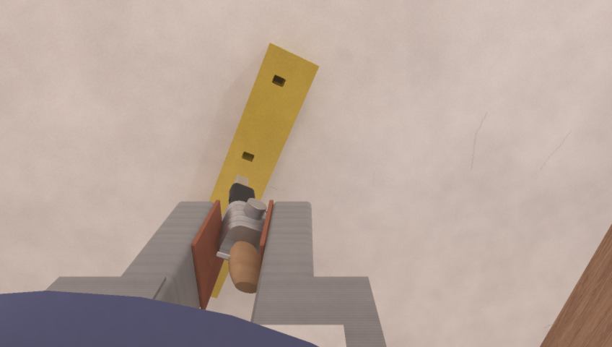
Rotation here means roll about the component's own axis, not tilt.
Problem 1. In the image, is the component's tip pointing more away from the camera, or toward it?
Away
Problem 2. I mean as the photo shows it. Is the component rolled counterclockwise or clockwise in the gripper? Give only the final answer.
Clockwise
